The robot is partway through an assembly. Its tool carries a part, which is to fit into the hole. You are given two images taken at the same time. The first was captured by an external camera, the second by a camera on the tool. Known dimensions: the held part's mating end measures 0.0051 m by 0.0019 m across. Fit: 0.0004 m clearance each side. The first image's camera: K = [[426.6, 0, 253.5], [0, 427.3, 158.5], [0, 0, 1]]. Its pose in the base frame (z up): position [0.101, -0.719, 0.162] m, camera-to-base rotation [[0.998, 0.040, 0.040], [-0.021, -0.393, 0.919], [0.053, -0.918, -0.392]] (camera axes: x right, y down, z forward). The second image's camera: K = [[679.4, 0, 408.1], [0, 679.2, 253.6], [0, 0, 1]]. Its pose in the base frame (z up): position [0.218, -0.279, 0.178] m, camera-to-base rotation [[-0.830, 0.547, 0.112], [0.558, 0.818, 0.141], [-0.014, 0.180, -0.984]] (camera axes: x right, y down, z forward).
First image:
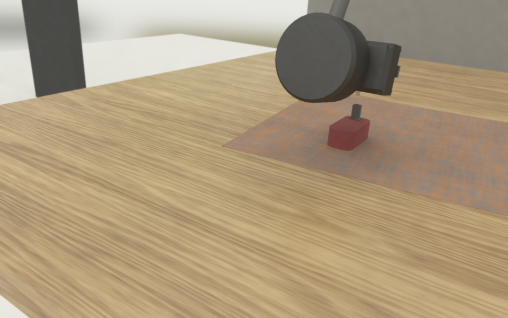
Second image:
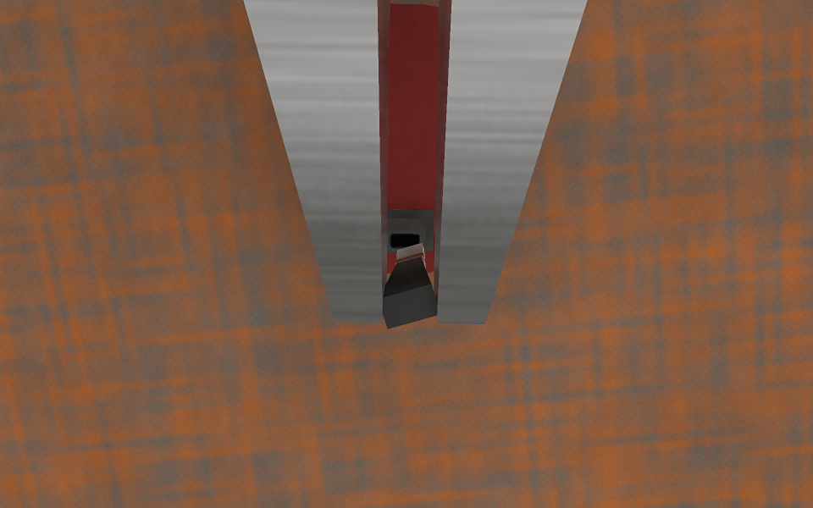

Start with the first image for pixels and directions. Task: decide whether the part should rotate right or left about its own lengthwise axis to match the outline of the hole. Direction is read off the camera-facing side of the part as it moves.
Left
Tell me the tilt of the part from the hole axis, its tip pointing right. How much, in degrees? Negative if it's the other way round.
0
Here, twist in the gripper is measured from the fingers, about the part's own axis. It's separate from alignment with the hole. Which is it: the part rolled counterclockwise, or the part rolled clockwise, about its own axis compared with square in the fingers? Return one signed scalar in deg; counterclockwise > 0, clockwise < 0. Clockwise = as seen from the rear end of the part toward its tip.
17
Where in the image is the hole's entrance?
(357, 104)
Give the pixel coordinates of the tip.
(357, 95)
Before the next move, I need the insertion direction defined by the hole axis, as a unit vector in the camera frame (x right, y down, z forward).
[-0.05, 0.92, 0.39]
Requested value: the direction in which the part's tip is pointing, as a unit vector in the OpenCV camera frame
[-0.06, 0.93, 0.37]
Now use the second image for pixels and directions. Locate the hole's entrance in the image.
(404, 241)
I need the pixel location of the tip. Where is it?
(411, 250)
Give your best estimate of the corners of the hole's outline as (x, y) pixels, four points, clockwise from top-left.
(391, 234), (418, 235), (418, 247), (391, 246)
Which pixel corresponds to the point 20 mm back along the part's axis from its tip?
(410, 274)
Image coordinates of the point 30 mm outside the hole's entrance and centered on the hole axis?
(401, 270)
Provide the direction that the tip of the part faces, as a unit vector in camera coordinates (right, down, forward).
[0.01, -0.20, 0.98]
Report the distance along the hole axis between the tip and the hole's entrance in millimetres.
10.2 mm
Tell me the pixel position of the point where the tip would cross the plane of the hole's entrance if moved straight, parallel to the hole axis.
(411, 242)
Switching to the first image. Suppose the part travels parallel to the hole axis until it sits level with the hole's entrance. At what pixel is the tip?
(356, 104)
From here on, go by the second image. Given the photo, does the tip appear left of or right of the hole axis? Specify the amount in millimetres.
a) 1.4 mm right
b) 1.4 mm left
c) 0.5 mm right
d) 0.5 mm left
a
